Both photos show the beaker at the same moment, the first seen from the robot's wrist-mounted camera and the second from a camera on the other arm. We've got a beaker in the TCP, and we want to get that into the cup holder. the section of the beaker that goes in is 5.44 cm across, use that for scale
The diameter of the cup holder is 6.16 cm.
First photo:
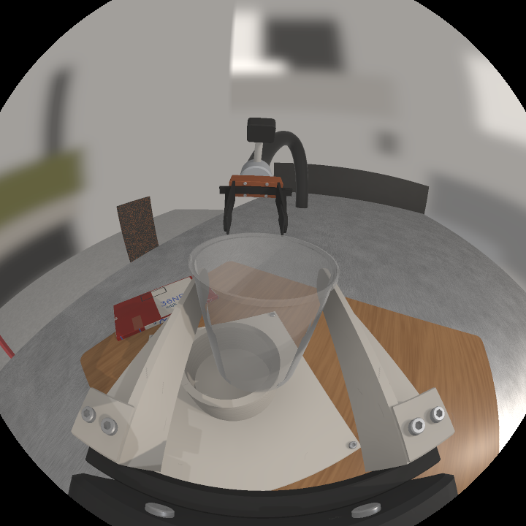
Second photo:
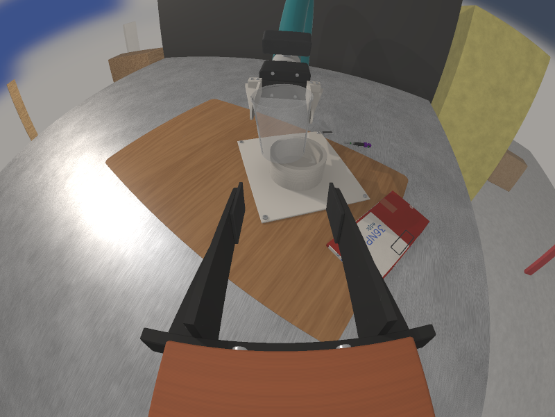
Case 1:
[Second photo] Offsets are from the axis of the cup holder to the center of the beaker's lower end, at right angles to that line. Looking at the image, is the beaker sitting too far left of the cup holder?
Yes

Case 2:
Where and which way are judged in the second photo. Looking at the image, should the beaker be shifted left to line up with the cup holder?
No

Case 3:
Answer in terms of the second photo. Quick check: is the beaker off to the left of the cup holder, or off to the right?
It's off to the left.

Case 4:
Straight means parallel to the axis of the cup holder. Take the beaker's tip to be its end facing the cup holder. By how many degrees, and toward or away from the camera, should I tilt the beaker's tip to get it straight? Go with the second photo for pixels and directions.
2 degrees, toward the camera.

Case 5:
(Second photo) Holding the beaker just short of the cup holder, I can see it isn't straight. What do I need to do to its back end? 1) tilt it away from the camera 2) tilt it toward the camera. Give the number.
1

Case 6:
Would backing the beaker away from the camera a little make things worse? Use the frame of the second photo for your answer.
No

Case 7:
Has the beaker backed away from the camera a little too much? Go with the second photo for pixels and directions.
No

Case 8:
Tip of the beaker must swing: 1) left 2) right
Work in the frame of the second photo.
1
